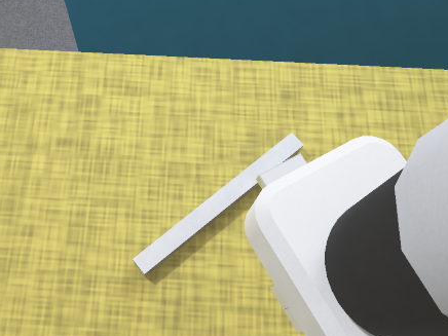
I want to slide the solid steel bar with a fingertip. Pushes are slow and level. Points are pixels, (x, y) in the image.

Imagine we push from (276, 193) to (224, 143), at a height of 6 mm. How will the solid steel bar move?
It slides, and turns counterclockwise by about 35° (seen from above).
